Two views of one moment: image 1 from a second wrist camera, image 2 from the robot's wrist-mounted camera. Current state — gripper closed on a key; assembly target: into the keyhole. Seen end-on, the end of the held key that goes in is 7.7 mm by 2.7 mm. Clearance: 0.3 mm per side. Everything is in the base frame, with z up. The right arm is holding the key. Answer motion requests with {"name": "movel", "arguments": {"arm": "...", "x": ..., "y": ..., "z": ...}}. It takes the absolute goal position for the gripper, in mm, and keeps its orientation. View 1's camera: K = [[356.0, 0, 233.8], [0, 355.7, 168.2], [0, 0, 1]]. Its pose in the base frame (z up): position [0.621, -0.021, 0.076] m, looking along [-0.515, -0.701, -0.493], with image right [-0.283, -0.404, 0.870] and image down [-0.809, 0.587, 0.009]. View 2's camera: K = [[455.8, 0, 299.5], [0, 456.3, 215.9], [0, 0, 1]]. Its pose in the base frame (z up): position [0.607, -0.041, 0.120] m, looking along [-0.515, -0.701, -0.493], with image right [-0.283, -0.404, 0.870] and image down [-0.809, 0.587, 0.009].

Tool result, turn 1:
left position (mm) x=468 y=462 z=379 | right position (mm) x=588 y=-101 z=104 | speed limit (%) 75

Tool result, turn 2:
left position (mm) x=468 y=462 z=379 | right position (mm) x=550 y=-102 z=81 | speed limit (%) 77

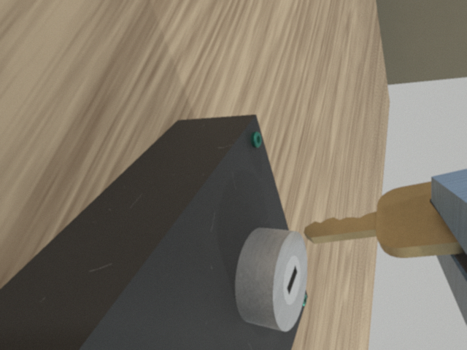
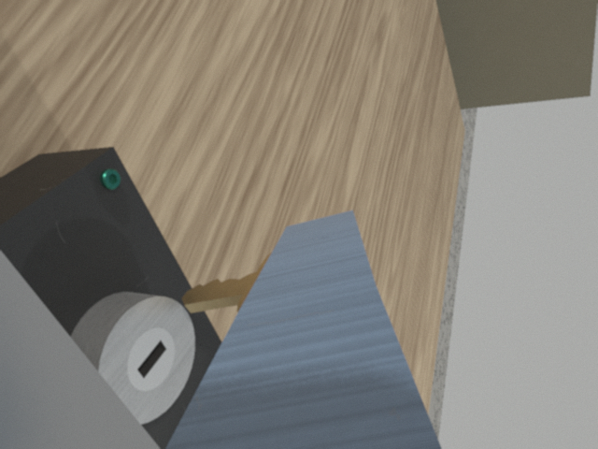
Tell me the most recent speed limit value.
77%
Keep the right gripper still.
{"name": "movel", "arguments": {"arm": "right", "x": 550, "y": -102, "z": 81}}
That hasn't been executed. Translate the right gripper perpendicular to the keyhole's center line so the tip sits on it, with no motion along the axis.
{"name": "movel", "arguments": {"arm": "right", "x": 547, "y": -87, "z": 81}}
